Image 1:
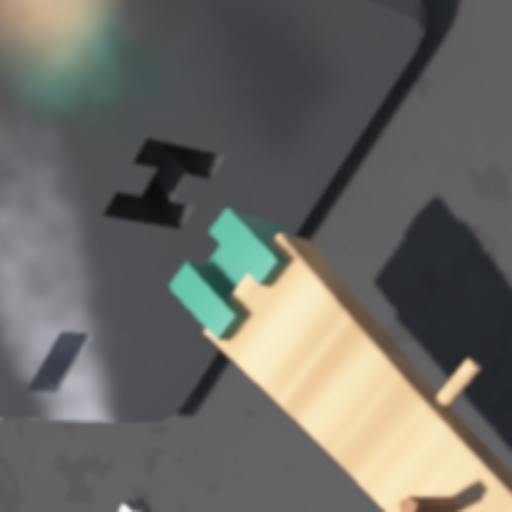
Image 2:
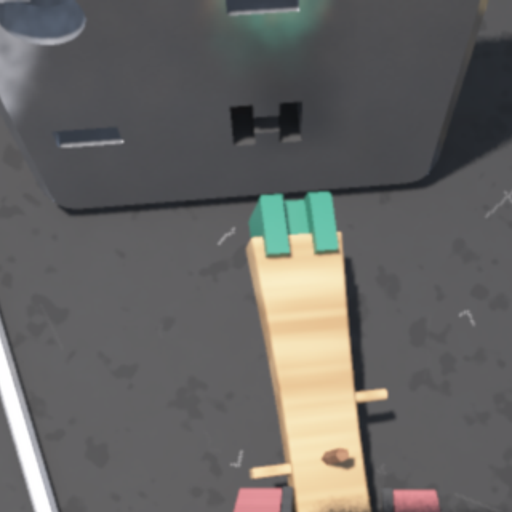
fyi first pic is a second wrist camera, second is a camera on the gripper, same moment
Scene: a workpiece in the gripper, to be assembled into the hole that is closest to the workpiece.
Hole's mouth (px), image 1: (164, 185)
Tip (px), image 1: (227, 253)
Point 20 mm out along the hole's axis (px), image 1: (252, 311)
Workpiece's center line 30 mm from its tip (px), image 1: (412, 452)
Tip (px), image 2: (288, 205)
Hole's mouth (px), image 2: (266, 124)
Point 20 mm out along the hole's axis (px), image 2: (280, 250)
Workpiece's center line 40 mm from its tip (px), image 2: (326, 476)
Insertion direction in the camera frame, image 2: [-0.11, -0.98, 0.17]
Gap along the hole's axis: 13.3 mm
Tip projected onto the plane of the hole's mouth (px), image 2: (279, 121)
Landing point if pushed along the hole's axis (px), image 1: (168, 171)

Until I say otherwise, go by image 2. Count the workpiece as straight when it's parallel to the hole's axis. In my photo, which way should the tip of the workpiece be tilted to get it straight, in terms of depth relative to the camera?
Away from the camera

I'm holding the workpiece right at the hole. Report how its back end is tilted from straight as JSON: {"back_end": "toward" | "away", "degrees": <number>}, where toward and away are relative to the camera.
{"back_end": "away", "degrees": 9}

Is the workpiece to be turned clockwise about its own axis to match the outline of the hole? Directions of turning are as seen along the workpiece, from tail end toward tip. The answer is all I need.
No

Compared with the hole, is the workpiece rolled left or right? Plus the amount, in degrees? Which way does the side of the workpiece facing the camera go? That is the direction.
Right, 10 degrees

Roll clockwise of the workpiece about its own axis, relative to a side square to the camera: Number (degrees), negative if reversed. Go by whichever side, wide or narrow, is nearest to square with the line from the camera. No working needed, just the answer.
14

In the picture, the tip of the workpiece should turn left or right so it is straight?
right

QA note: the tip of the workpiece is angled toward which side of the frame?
Left
